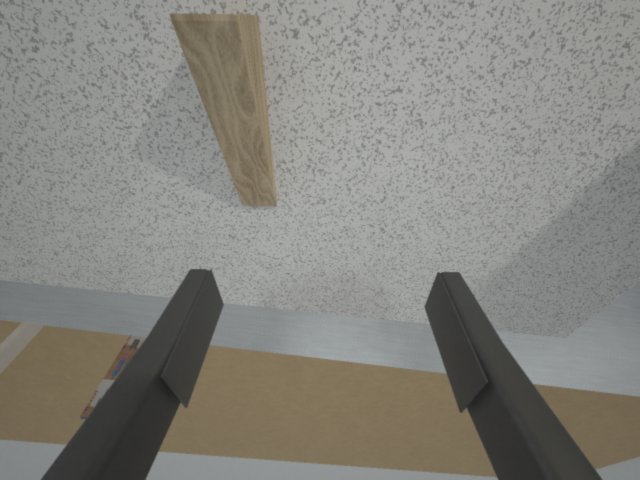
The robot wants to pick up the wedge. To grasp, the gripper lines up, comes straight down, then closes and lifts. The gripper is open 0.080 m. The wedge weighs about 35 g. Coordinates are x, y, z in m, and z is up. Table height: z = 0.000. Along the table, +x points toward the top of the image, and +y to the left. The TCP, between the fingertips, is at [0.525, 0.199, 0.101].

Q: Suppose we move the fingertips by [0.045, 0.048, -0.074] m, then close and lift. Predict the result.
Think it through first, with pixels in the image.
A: Open fingertips: [145, 109] and [309, 110]
Their height above the table: 0.027 m
Way in: clear.
The fingers overlap it by 0.005 m from their tips.
Width at the pads: 0.024 m
Once gripped, the pads press on it head-on.
Weight: about 35 g
Center of mass: [239, 106], 0.006 m horizontally from the middle of where it's gripped
The pads can hold that.
Answer: It's held firmly, and lifts cleanly.
